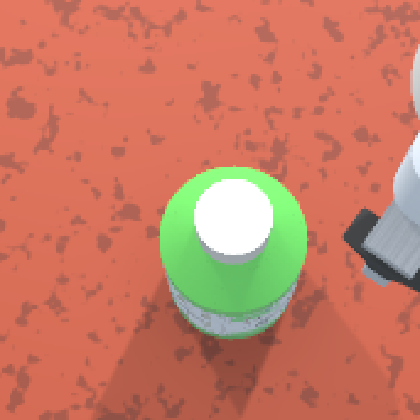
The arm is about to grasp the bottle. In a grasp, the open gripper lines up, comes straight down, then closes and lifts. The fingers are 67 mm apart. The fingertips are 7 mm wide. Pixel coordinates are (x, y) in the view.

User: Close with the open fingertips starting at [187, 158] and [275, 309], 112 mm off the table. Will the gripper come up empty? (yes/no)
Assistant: no
